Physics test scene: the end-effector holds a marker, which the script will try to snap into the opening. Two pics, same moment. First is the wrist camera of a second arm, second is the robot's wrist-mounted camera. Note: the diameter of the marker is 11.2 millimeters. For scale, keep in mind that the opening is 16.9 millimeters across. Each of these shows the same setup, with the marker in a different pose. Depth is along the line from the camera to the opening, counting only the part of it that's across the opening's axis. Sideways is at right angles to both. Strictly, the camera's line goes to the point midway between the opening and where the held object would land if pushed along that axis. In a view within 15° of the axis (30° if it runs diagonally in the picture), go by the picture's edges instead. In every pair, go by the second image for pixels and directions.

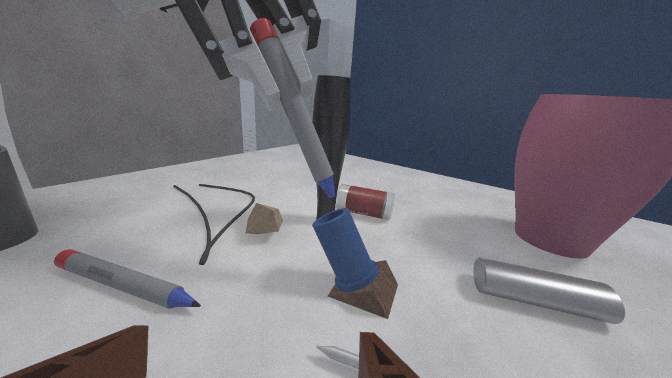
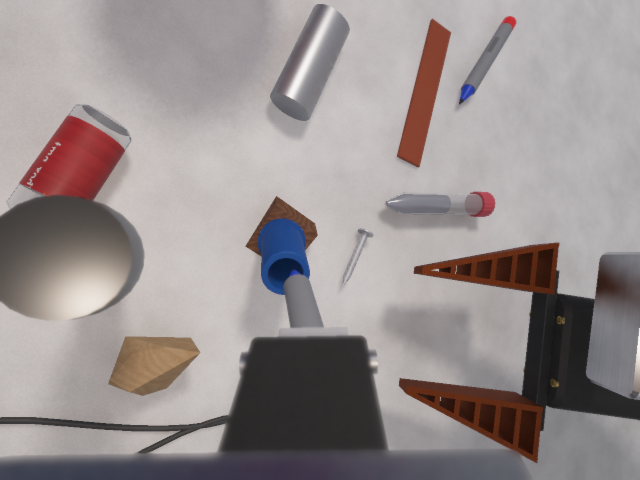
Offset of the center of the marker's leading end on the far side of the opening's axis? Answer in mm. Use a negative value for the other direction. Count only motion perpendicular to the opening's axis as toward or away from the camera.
-5.0
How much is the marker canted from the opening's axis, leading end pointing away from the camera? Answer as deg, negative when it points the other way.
0.8
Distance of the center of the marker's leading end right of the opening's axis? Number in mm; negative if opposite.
3.7
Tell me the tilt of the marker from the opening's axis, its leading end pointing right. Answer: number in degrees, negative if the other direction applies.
-1.8
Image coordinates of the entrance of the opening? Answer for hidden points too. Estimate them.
[285, 274]
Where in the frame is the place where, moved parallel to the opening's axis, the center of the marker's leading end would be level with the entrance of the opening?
[292, 263]
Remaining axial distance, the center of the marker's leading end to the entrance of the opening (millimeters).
6.3 mm

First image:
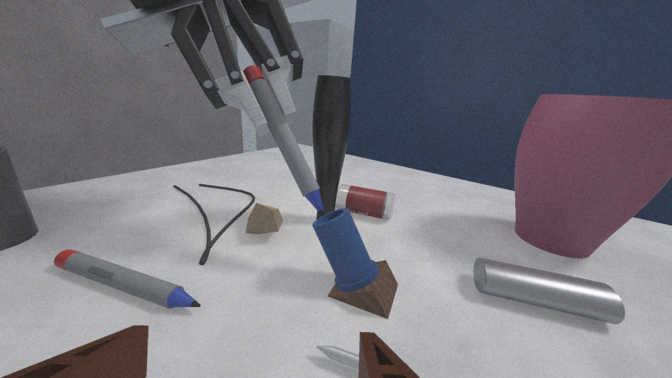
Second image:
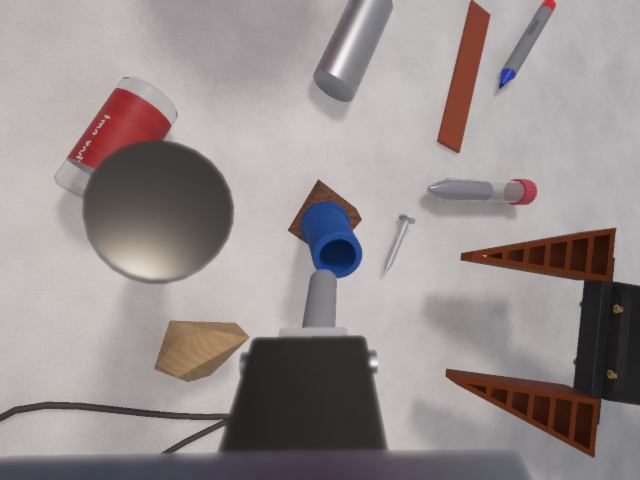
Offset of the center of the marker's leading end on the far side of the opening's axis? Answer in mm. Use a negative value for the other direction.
0.8
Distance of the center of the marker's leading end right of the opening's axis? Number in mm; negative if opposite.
-6.4
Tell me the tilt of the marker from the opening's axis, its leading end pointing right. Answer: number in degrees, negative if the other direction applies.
10.5
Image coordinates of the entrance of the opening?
[337, 256]
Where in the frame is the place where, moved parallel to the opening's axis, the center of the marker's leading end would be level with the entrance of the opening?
[324, 262]
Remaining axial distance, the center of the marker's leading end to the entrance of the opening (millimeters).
0.7 mm

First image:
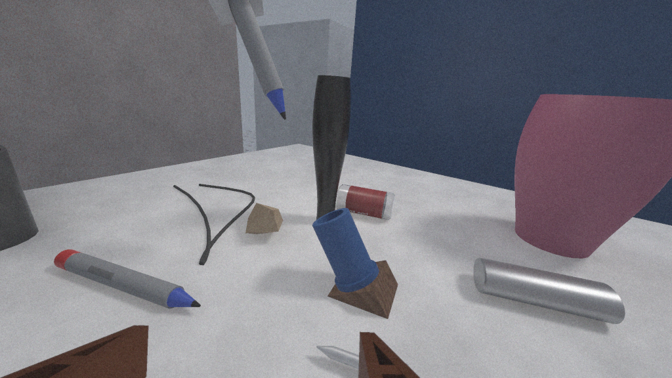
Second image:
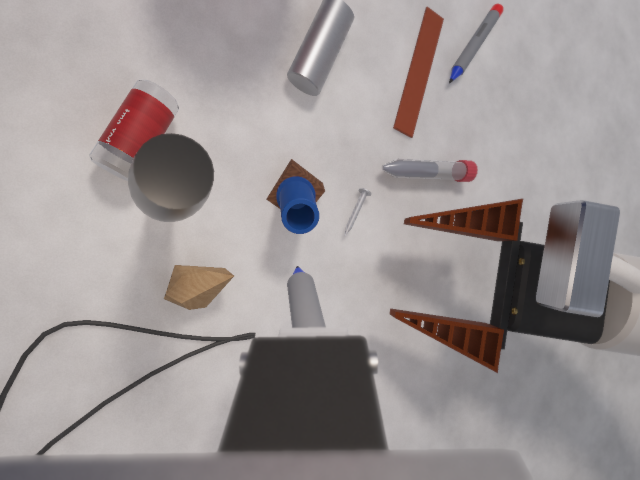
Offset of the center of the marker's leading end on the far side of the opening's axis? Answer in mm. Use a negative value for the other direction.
-1.1
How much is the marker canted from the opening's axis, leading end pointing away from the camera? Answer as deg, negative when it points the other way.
2.5
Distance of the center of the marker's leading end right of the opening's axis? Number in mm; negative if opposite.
-6.2
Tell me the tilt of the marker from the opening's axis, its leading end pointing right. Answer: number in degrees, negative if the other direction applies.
-1.1
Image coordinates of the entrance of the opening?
[300, 216]
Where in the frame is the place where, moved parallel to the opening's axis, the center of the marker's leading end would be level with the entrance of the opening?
[290, 217]
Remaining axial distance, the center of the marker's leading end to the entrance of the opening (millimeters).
60.8 mm

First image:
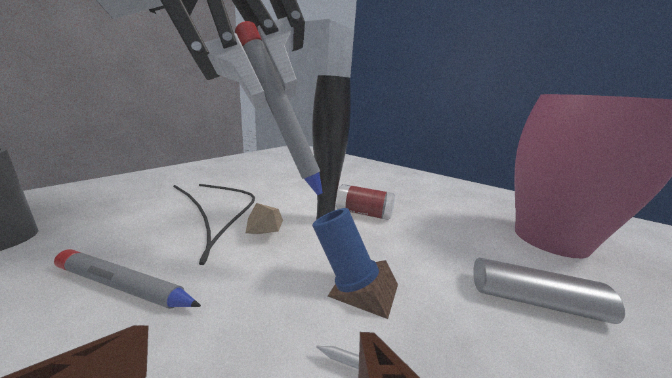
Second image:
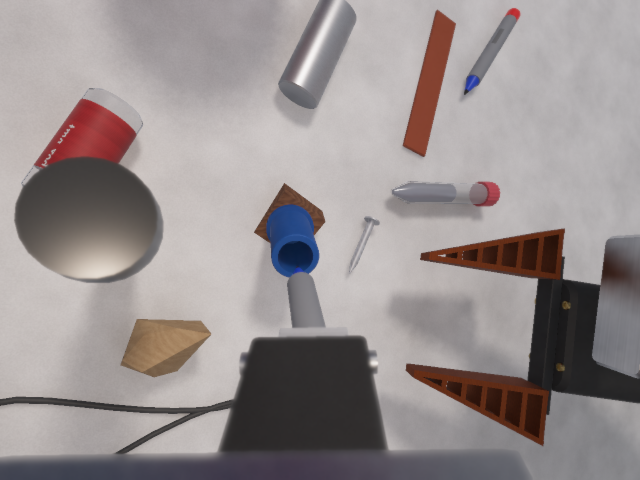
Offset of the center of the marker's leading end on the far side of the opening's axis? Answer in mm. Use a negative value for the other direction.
0.0
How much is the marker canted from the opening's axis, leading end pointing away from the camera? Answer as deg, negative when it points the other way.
0.0
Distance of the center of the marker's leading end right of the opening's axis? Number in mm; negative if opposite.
0.0
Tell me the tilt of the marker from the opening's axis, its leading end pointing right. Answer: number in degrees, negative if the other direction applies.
0.0
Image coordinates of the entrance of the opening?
[295, 257]
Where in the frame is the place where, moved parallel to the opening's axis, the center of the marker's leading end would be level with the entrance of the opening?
[295, 257]
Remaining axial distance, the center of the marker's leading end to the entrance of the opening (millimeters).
10.5 mm

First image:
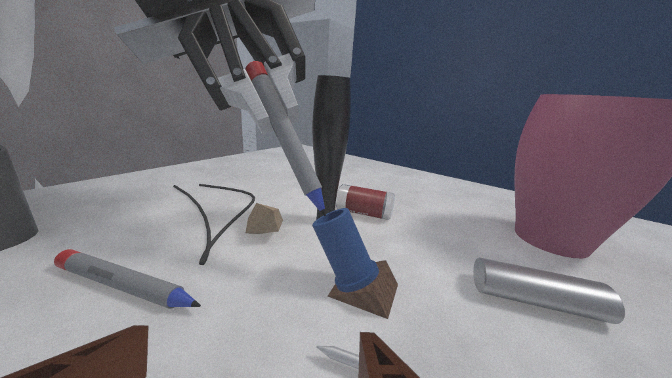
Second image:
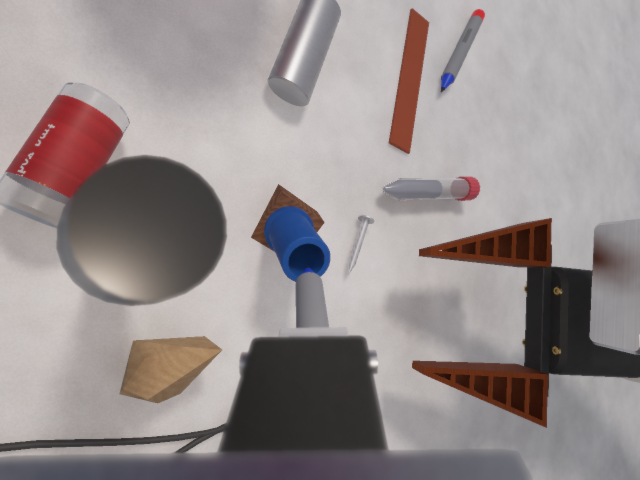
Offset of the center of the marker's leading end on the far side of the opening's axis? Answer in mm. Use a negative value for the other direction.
2.2
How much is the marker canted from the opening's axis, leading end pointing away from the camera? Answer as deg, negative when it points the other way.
5.4
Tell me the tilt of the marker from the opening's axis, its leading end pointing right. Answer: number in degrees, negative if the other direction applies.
10.9
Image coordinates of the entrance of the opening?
[306, 260]
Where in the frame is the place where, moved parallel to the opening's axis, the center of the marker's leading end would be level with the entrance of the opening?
[306, 265]
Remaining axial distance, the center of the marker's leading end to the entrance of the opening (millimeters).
1.6 mm
